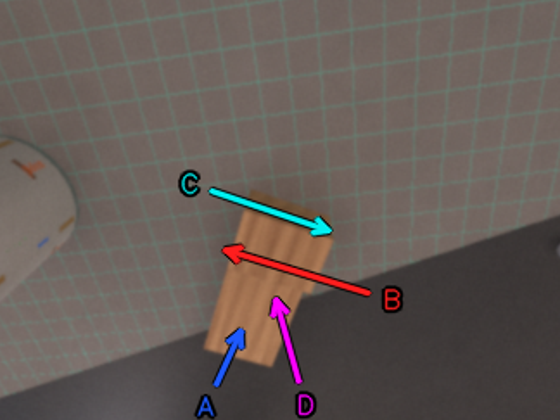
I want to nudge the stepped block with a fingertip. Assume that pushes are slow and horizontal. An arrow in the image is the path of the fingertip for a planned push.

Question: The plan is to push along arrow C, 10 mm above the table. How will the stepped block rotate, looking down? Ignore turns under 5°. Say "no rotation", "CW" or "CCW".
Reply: CW
